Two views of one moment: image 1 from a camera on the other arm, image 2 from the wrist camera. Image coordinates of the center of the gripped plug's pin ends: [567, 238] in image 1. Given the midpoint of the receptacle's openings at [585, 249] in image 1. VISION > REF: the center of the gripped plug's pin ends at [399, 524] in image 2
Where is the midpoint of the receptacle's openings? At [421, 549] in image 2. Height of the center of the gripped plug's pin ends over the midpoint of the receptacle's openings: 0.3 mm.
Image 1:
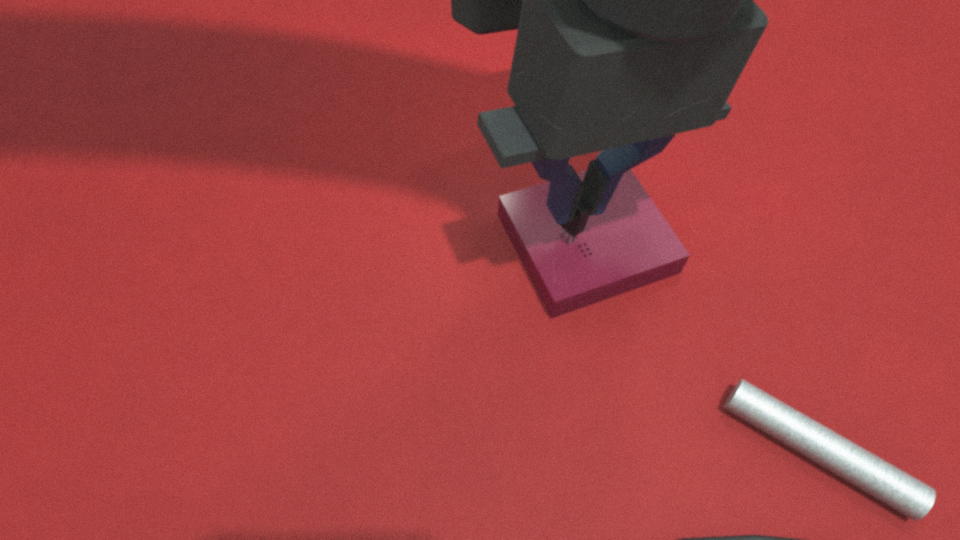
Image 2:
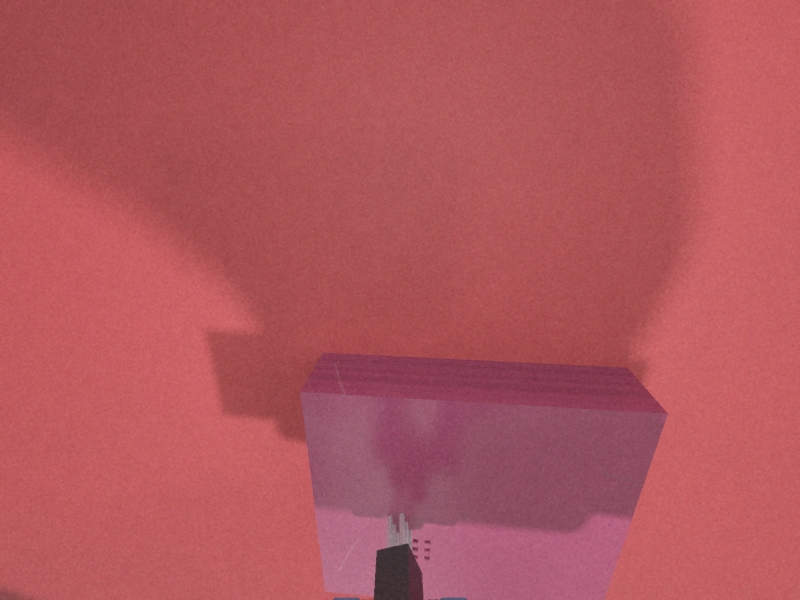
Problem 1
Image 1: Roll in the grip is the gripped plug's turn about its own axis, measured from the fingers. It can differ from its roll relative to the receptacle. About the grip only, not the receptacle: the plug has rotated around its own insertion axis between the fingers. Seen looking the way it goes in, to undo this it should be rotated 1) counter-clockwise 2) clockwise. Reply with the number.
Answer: 2
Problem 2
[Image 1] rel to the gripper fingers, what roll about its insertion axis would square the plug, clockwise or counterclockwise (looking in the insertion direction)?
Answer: clockwise
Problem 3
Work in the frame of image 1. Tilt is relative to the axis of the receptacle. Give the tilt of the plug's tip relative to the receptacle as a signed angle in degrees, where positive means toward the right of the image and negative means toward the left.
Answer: -3.8°
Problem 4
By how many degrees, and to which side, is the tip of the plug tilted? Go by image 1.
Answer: 3.8° to the left
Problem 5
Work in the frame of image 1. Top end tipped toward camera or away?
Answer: away
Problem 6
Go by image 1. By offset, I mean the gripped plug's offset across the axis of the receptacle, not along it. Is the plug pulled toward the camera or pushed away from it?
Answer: pushed
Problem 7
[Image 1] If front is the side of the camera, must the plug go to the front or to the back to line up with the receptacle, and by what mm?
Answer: To the front, 3.3 mm.
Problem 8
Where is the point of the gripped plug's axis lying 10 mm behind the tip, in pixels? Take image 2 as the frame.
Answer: [399, 576]
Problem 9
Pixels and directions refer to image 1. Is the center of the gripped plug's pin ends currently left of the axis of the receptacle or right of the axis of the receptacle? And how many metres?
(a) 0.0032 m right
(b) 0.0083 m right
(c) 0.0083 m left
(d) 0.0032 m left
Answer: c
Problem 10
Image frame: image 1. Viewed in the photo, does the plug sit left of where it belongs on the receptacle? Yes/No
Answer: Yes
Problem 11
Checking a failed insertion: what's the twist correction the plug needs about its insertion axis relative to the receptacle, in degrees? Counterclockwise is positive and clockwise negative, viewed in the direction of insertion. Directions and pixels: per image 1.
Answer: -18.6°
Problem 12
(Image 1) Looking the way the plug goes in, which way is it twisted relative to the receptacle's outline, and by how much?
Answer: Counterclockwise, 18.6°
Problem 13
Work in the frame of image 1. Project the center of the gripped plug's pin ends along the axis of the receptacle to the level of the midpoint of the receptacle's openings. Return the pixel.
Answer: [567, 238]
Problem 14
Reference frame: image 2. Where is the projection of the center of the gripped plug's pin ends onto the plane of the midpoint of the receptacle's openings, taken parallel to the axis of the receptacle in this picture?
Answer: [400, 522]
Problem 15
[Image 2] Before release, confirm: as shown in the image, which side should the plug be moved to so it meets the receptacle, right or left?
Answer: Right
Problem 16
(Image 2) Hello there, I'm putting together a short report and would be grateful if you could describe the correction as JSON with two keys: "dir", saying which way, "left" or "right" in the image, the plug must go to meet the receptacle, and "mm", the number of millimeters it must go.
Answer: {"dir": "right", "mm": 4.8}
